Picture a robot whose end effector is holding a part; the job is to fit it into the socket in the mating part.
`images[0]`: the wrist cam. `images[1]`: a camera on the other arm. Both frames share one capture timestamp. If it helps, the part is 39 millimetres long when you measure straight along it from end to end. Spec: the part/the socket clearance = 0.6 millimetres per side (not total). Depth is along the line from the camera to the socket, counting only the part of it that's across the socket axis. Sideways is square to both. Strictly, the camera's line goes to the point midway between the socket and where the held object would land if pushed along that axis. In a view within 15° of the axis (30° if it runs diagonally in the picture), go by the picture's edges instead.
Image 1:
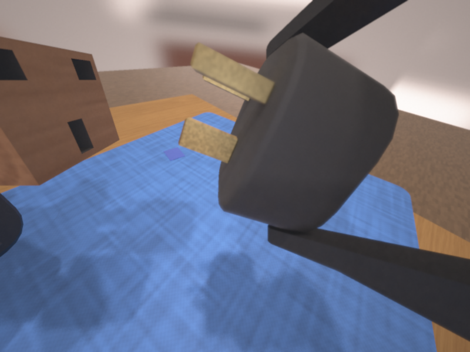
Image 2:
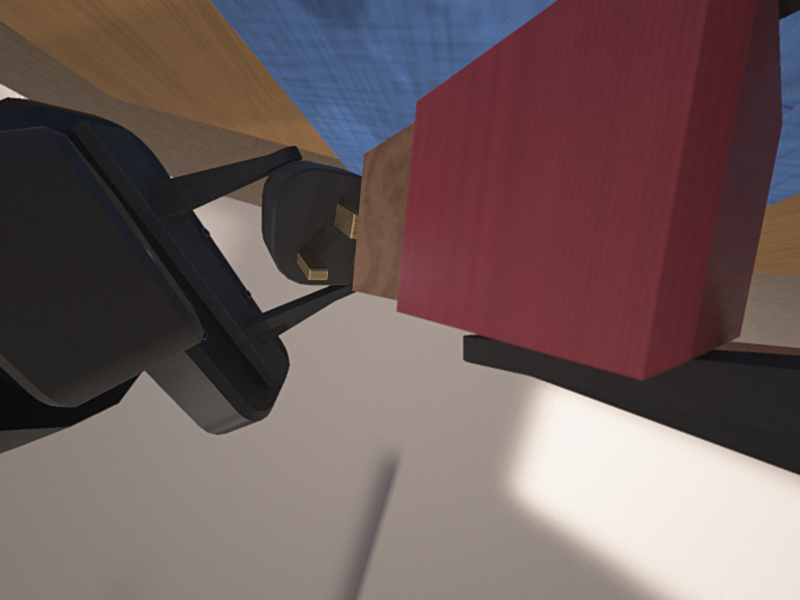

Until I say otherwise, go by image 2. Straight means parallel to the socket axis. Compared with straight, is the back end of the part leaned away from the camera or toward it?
Away from the camera

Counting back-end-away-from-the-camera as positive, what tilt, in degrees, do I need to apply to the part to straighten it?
-4 degrees

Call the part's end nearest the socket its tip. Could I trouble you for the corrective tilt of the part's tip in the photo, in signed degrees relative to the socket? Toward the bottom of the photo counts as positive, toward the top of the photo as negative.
-21°

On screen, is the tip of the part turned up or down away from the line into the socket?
down

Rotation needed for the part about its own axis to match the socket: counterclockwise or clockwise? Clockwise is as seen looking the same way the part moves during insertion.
counterclockwise

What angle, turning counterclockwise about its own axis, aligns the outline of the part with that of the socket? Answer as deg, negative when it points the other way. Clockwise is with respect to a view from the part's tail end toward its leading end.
5

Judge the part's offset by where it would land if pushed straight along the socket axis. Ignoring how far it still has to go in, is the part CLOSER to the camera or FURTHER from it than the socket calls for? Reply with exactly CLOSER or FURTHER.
CLOSER

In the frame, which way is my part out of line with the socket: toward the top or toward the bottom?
bottom

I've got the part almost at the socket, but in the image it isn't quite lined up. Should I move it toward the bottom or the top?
top
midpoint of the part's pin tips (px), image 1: (190, 104)
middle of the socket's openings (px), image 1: (70, 109)
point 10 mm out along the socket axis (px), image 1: (108, 110)
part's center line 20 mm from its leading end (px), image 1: (254, 132)
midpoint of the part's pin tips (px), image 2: (354, 249)
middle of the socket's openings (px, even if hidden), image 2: (419, 236)
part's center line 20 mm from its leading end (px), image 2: (334, 231)
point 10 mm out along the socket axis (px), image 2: (396, 238)
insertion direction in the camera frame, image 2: [0.58, 0.12, -0.81]
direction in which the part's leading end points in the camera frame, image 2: [0.51, 0.47, -0.72]
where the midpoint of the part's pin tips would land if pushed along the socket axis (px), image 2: (414, 246)
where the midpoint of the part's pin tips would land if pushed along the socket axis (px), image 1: (61, 100)

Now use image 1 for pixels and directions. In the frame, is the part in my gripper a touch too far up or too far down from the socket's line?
up

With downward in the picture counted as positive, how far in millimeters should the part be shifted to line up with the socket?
+2.2 mm

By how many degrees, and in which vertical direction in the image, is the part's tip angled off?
21° up

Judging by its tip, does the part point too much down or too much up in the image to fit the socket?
up
